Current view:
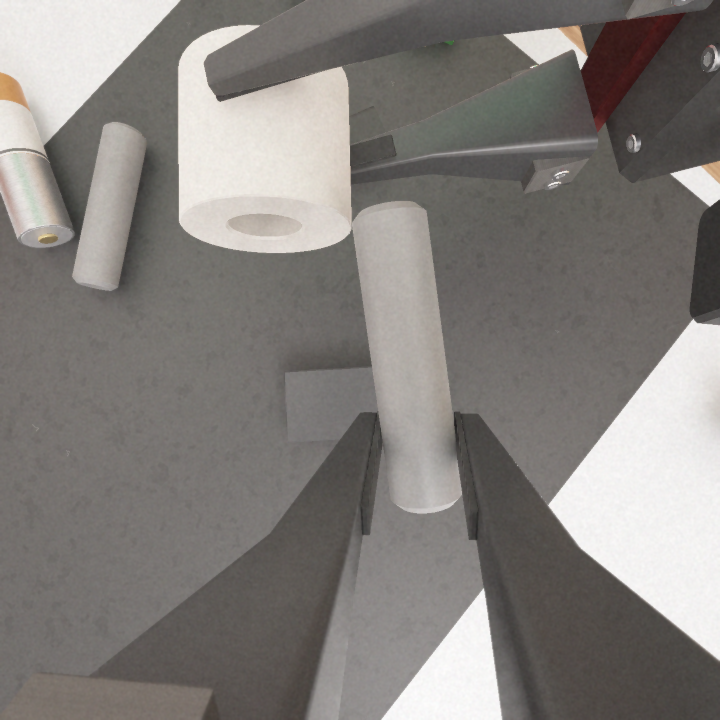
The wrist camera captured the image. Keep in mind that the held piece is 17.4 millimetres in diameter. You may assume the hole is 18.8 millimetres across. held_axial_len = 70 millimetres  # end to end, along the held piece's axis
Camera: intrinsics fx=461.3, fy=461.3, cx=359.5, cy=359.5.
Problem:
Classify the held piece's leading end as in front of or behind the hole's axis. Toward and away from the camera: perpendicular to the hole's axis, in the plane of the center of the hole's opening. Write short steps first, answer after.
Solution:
Tip at (387, 209), hole at (265, 228)
Gap along the axis ≈ 1.3 mm
Pushed straight in, it lands at (387, 204)
Its miss has a component of 23.9 px toward the viewer
Scale that way ≈ 1.47 px/mm
Offset = 23.9 / 1.47 = 16.3 mm
Answer: In front
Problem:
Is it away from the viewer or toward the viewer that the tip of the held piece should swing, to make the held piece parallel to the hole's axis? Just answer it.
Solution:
Away
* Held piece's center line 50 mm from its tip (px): (416, 421)
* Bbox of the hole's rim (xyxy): [228, 214, 301, 239]
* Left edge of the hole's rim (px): (229, 228)
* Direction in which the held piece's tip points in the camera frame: [-0.14, -0.99, -0.07]
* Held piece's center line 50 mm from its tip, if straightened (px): (394, 427)
